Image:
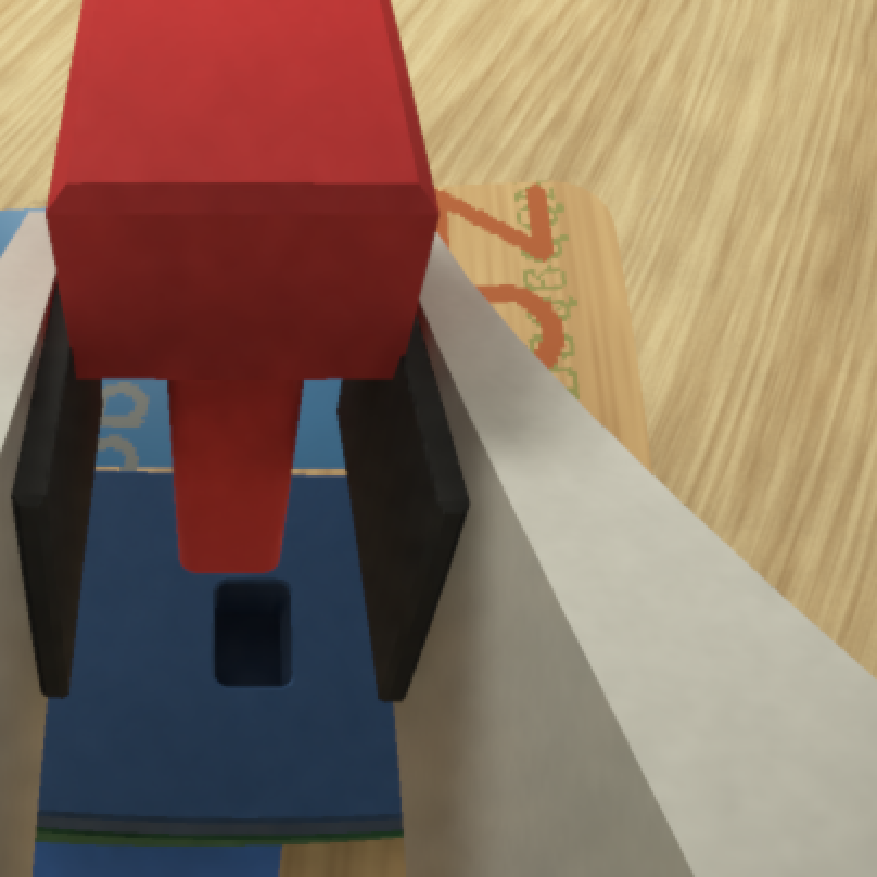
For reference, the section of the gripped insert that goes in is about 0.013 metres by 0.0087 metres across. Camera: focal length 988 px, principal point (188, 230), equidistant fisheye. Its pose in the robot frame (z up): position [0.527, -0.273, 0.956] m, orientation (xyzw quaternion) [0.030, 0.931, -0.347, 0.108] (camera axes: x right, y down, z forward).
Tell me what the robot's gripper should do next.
Tilt the gripped insert's back end 3 degrees right, pivoting on its tip. Move the gripped insert 5 mm right and 1 mm to the near side. Then push it straight in.
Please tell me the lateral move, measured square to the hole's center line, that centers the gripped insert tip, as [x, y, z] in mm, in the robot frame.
[-4.6, 1.4, -1.1]
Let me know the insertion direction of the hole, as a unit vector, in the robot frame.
[0.24, 0.00, -0.97]
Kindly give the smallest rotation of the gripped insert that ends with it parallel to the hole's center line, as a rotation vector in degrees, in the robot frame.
[-2, -2, 0]
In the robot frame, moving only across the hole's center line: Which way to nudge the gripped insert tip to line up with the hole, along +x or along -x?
-x
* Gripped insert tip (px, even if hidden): (229, 509)
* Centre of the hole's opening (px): (253, 633)
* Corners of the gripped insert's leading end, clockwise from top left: (189, 453), (269, 454), (272, 568), (186, 568)
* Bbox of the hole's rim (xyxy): [214, 581, 293, 686]
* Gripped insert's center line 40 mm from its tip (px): (237, 196)
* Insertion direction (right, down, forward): [-0.02, 0.65, 0.76]
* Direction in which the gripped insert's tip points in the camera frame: [0.02, 0.68, 0.74]
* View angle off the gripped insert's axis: 26 degrees
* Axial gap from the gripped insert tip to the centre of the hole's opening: 33 mm
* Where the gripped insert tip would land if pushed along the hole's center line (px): (213, 621)
